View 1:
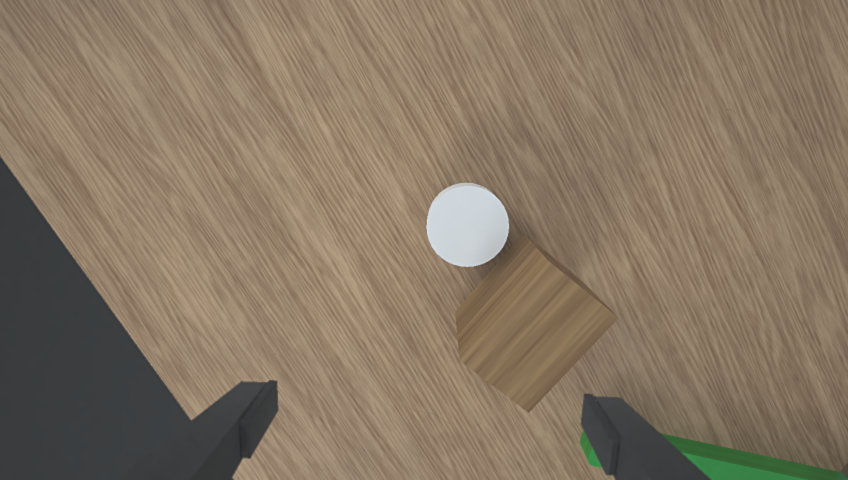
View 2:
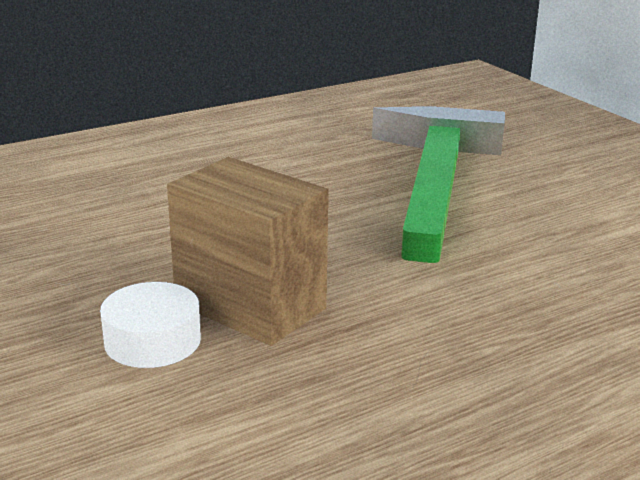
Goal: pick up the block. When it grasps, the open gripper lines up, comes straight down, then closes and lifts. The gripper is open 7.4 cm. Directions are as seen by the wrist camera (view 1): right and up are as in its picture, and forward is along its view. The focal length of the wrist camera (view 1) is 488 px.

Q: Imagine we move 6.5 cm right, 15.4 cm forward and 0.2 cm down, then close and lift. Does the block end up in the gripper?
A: Yes
